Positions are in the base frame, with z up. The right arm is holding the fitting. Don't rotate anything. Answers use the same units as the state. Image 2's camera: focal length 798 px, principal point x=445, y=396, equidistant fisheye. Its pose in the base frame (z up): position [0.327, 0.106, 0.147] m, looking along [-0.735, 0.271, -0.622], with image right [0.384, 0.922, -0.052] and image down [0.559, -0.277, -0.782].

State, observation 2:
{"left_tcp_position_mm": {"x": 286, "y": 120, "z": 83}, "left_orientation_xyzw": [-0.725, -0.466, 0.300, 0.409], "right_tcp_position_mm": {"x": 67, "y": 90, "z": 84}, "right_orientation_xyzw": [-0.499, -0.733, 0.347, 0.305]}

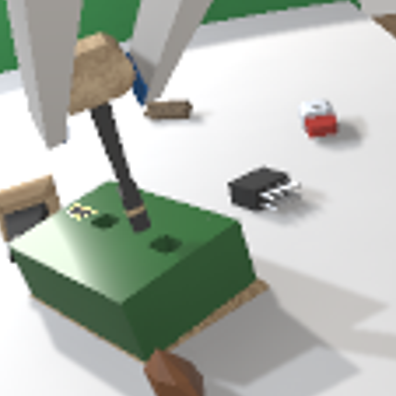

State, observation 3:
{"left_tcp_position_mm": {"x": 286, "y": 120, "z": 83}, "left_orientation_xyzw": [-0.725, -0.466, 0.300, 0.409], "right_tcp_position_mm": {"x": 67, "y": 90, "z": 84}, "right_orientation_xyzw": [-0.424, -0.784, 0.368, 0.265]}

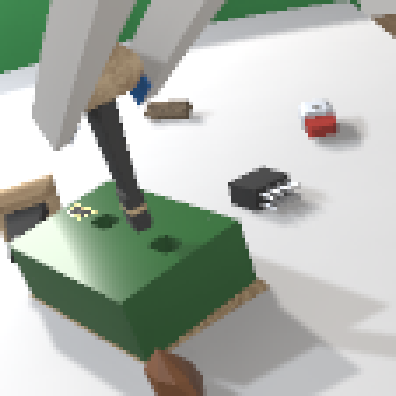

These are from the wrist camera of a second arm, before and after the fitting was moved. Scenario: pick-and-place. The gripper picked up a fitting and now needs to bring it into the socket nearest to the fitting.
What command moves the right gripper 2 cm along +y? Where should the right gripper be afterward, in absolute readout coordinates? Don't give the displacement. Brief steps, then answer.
Now at {"x": 67, "y": 90, "z": 84}
Move by {"x": 0, "y": 20, "z": 0}
x: 67 + 0 = 67
y: 90 + 20 = 110
z: 84 + 0 = 84
Answer: {"x": 67, "y": 110, "z": 84}
